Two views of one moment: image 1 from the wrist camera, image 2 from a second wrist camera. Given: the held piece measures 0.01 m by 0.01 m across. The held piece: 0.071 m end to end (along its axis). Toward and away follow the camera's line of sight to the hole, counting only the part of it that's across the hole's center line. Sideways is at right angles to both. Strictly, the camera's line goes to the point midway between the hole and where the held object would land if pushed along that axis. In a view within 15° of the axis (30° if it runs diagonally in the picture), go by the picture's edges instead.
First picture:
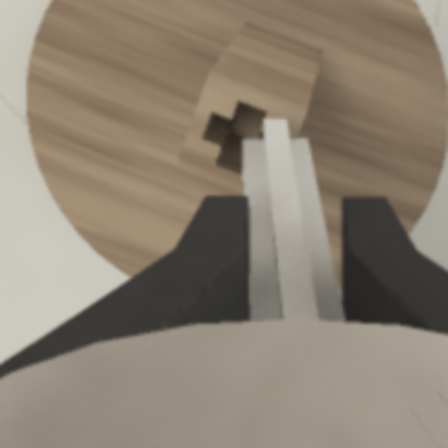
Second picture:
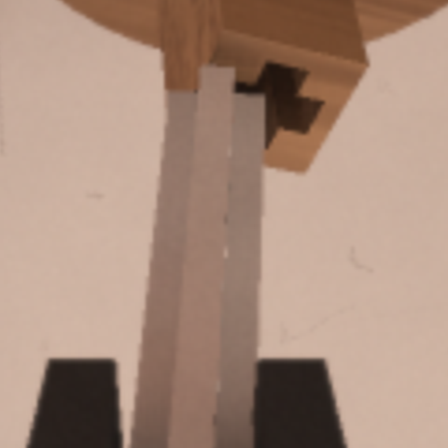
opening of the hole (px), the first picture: x=240, y=138
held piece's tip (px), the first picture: x=275, y=149
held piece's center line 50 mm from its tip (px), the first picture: x=294, y=308
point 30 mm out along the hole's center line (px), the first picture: x=211, y=201
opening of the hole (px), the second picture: x=267, y=107
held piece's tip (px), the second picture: x=216, y=106
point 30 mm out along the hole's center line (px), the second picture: x=304, y=332
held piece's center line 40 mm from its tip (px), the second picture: x=196, y=407
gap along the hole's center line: 1.0 mm
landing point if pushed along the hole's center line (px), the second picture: x=216, y=100
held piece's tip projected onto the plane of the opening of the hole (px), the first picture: x=275, y=147

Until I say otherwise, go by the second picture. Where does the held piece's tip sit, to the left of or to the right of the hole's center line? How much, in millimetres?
left, 5.2 mm

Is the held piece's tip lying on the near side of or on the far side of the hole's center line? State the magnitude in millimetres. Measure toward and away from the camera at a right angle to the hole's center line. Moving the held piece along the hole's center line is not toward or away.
near side, 2.1 mm

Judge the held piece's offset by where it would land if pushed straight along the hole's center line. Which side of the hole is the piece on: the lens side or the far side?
the lens side

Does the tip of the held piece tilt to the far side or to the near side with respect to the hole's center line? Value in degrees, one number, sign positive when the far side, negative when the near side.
6

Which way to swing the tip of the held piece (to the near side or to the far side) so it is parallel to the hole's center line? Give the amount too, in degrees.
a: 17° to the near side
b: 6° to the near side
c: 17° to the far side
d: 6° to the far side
b

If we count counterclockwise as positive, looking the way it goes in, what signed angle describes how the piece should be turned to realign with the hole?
-19°

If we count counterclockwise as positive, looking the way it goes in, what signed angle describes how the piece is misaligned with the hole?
19°

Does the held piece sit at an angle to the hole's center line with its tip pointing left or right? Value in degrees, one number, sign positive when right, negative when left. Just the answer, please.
7

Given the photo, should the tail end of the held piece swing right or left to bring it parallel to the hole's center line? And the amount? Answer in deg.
right, 7°
